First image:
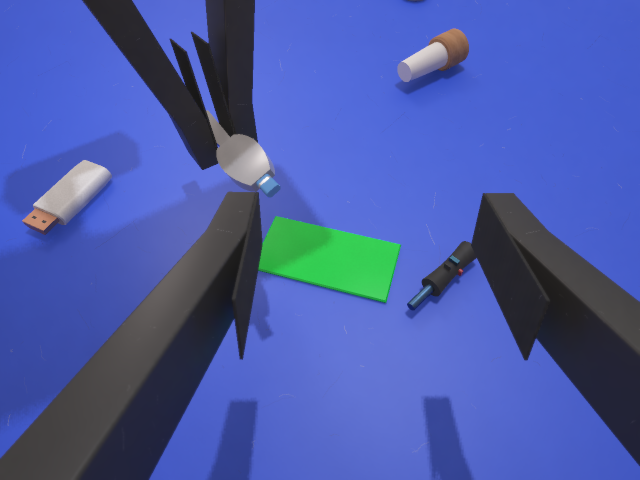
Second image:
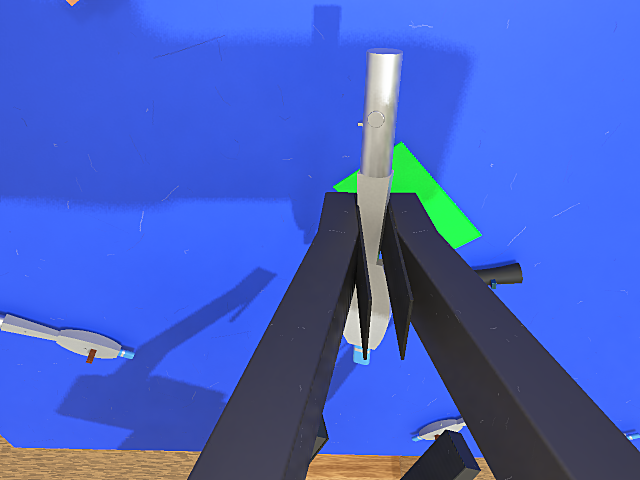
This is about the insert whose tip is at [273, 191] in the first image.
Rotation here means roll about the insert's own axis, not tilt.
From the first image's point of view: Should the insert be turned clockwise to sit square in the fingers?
yes
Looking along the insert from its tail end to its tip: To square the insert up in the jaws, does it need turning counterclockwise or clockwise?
counterclockwise
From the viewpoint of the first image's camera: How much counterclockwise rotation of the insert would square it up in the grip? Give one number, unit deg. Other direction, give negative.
-19.9
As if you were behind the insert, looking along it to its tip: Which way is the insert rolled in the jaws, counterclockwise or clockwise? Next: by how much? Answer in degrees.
19.9° clockwise
